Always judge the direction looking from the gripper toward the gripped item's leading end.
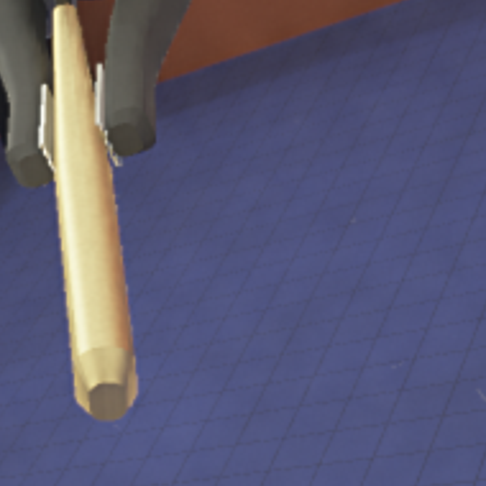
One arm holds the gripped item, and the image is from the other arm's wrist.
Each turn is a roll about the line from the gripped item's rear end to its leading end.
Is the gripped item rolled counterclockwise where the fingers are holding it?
yes
